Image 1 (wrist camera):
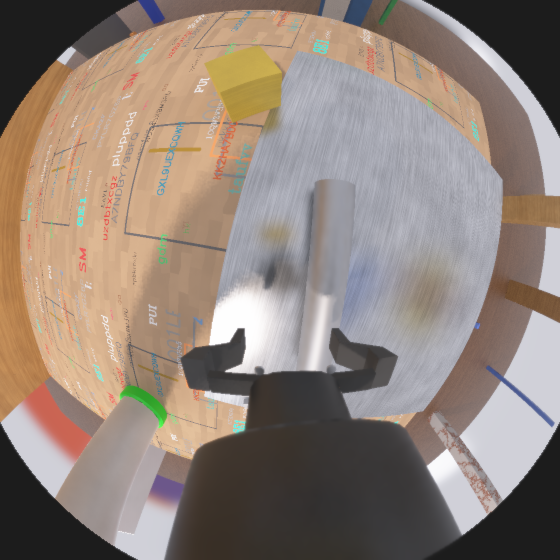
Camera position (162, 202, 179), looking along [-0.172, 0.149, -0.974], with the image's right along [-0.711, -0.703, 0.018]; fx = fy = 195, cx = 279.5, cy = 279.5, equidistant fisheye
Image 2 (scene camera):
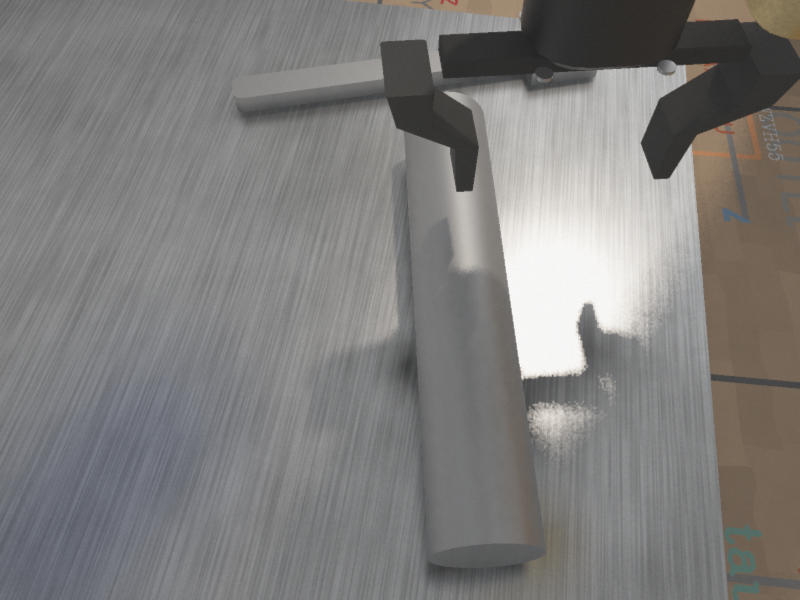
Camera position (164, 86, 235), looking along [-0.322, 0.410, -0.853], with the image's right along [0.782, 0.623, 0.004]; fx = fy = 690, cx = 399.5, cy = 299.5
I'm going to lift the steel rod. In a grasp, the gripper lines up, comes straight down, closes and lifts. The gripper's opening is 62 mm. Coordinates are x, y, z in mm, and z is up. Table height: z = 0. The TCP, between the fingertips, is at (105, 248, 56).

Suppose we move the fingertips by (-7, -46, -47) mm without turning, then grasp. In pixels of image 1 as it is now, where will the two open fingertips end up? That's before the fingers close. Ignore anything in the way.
(292, 285) and (356, 285)

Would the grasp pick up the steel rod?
Yes
